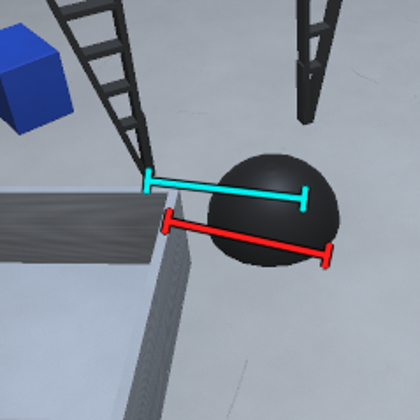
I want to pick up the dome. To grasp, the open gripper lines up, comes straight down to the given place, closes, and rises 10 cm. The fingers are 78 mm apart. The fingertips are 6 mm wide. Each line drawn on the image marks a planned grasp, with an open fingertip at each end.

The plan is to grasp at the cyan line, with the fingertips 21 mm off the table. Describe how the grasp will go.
A finger hits the dome on the way in.
